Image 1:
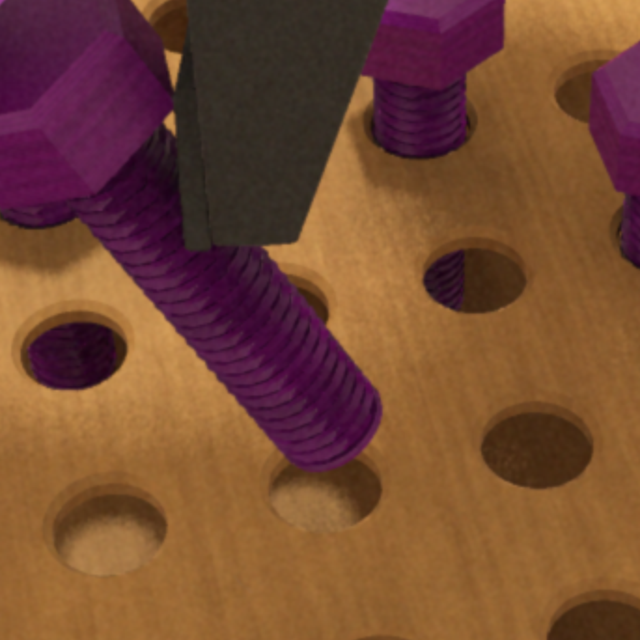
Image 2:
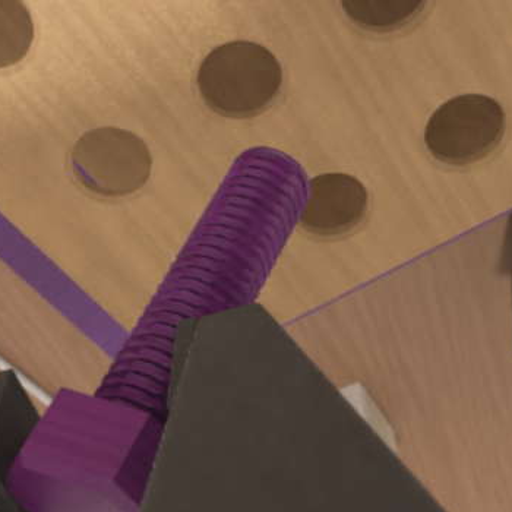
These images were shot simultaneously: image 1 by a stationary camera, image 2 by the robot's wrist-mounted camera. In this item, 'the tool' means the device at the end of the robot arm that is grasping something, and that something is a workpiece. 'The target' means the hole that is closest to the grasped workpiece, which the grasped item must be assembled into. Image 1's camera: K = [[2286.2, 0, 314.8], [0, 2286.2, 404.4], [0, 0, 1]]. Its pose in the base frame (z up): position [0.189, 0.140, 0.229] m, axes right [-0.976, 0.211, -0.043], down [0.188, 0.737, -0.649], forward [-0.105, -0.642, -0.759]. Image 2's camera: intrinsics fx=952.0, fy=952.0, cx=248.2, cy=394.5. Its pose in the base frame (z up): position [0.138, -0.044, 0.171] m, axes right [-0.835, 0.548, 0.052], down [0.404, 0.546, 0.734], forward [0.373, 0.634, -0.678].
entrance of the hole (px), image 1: [325, 480]
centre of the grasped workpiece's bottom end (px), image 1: [335, 428]
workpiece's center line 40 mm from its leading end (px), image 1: [80, 121]
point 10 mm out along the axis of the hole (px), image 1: [320, 411]
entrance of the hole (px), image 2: [240, 84]
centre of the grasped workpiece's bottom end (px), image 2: [273, 178]
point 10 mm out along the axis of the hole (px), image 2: [244, 128]
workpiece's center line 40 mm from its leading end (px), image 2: [119, 449]
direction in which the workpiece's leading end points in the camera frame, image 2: [0.38, -0.77, 0.52]
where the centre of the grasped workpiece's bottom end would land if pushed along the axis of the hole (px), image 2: [265, 115]
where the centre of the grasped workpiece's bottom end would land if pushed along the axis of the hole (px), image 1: [340, 525]

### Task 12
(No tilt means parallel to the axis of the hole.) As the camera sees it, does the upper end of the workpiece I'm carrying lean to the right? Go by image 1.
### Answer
No

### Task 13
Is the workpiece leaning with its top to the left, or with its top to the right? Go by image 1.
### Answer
Top to the left

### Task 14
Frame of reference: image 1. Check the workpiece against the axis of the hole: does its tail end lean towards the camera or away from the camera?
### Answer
away

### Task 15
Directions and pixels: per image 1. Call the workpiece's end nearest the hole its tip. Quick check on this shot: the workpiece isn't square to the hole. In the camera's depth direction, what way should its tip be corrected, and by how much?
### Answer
Away from the camera, 3°

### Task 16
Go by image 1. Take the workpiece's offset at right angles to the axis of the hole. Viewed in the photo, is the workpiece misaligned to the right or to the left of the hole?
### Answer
Right

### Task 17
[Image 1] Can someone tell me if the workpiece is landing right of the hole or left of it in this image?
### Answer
It's landing right of it.

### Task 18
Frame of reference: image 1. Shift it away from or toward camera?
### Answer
Away
